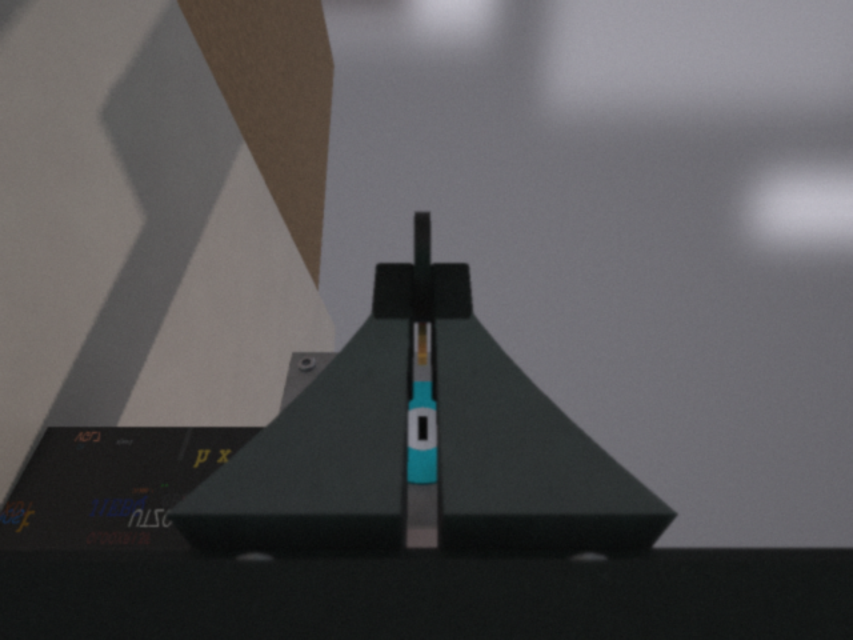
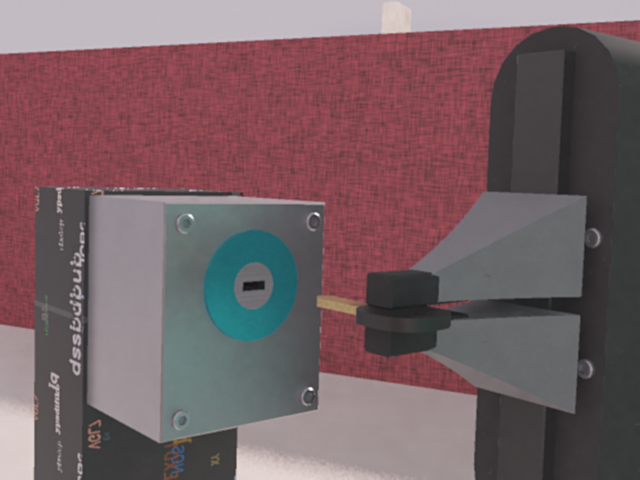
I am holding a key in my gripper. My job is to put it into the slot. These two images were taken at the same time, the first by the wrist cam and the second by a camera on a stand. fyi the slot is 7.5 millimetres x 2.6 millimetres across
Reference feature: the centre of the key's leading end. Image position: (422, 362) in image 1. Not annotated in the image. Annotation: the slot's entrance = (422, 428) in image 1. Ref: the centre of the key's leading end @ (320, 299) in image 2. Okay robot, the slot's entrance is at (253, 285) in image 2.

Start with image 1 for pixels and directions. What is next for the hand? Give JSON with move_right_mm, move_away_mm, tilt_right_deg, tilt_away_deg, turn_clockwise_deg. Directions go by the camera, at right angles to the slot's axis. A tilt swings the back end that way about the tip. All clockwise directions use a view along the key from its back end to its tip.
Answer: {"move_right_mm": 0.0, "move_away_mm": 0.2, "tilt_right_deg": 0, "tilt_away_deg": 0, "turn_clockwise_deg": 0}
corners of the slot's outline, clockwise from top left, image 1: (417, 416), (427, 416), (427, 440), (417, 440)
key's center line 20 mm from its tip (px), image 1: (422, 300)
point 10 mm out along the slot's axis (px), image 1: (422, 406)
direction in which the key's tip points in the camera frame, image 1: [0.00, 0.69, 0.72]
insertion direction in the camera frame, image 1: [0.00, 0.69, 0.72]
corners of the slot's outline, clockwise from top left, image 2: (242, 281), (265, 280), (264, 289), (242, 291)
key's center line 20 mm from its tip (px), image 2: (375, 311)
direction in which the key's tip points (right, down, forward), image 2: [-0.63, -0.08, 0.77]
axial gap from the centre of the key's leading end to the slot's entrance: 28.3 mm
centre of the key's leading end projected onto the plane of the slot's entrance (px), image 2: (254, 285)
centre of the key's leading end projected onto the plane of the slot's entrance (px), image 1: (422, 428)

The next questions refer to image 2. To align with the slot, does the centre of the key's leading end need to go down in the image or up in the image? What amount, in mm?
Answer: 0.1 mm down
